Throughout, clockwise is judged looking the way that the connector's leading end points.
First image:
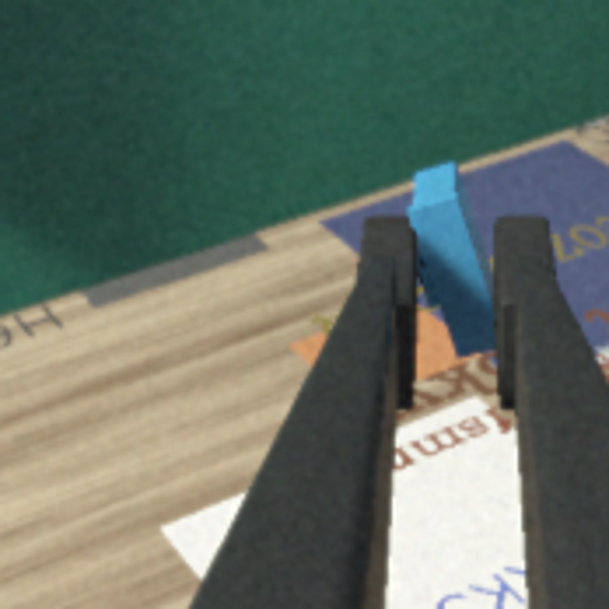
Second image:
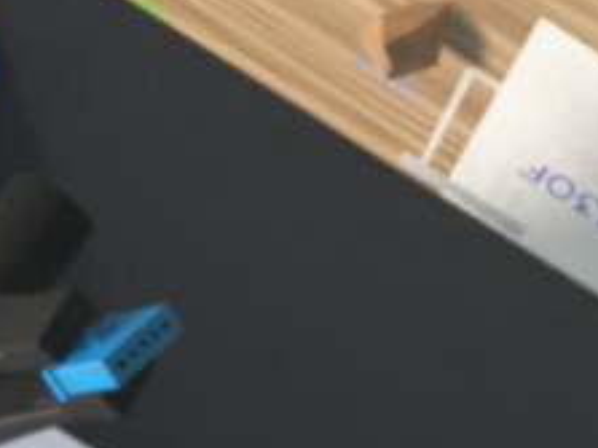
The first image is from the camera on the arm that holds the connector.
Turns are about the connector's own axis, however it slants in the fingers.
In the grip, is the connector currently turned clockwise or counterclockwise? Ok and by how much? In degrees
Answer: 18° counterclockwise
